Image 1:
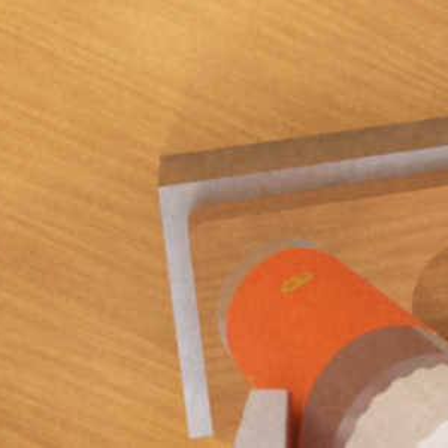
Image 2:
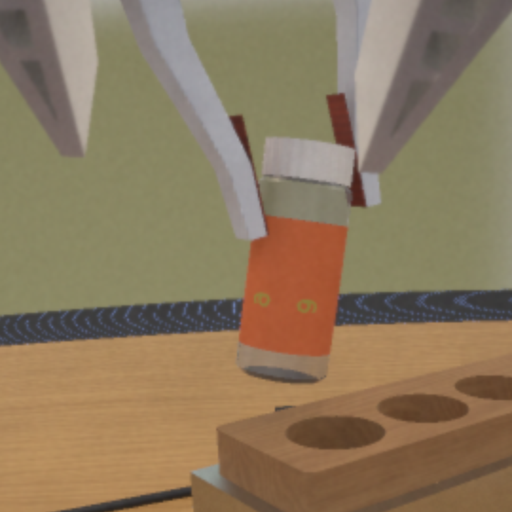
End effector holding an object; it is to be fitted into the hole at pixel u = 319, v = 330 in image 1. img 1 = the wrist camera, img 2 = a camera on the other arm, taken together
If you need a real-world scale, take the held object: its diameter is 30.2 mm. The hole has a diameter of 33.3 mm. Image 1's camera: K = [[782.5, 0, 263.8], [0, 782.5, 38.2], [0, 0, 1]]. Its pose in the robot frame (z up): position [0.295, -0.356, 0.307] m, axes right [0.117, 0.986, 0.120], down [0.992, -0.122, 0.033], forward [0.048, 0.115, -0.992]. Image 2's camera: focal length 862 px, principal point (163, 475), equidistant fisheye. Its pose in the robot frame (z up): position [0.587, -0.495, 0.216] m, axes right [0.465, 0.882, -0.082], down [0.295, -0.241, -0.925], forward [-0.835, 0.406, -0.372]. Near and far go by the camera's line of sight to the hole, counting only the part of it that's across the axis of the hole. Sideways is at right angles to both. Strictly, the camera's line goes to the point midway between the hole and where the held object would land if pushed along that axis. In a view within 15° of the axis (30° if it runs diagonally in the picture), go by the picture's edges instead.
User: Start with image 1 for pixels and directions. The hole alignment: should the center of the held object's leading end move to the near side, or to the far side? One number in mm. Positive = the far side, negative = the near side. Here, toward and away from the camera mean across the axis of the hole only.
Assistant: 17.7
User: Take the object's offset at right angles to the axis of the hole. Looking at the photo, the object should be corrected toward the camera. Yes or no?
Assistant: No
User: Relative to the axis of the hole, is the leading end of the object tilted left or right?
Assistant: left
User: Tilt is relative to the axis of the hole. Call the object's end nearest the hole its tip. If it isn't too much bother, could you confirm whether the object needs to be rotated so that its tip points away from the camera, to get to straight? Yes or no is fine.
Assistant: Yes
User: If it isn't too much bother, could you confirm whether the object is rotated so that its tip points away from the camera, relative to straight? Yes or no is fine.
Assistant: No
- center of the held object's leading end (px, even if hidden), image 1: (280, 303)
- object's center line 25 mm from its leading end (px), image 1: (324, 350)
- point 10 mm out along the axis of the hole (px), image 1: (327, 347)
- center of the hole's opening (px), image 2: (335, 431)
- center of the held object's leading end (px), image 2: (280, 374)
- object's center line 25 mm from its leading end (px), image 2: (290, 299)
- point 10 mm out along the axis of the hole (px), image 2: (334, 402)
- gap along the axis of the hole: 18.2 mm
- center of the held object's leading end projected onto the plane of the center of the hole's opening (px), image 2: (282, 426)
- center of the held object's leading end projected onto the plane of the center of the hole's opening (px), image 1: (270, 275)
